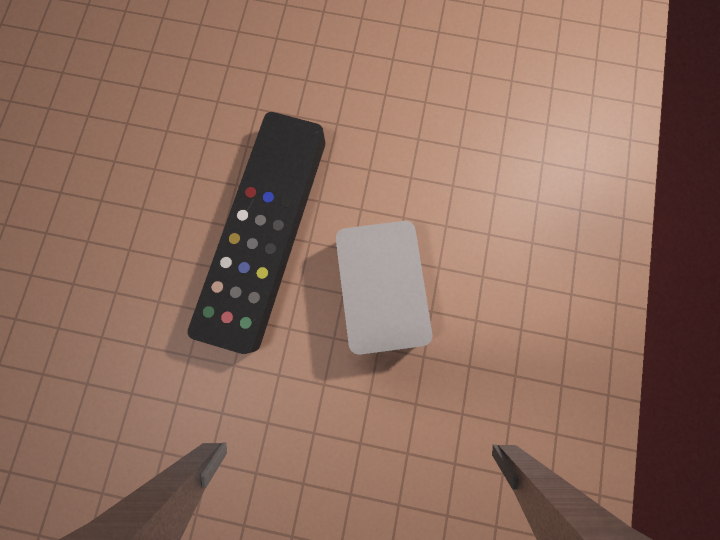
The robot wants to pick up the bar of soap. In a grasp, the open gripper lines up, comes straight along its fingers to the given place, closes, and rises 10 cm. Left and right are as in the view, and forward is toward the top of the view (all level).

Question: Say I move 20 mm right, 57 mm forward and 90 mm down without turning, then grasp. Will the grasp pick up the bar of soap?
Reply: Yes.

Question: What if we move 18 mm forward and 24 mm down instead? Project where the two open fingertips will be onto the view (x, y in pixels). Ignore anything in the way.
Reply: [251, 382] and [467, 383]

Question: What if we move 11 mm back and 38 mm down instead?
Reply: [258, 443] and [461, 444]
